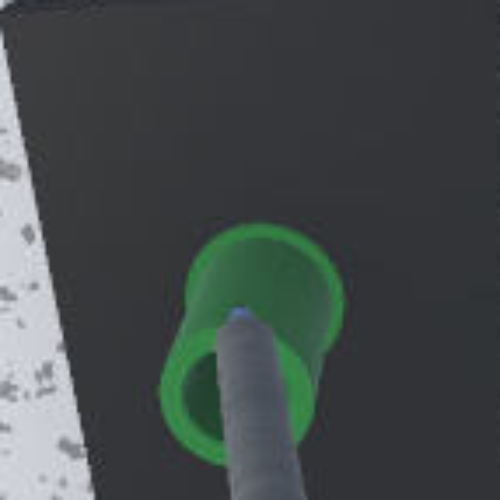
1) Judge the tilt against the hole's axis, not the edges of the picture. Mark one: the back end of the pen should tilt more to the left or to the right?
left
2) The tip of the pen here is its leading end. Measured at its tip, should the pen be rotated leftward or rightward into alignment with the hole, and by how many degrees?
Rightward, 9°
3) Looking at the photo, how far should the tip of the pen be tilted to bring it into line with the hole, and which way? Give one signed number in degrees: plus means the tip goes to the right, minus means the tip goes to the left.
9°
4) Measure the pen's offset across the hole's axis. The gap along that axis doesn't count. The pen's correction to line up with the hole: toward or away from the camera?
Away
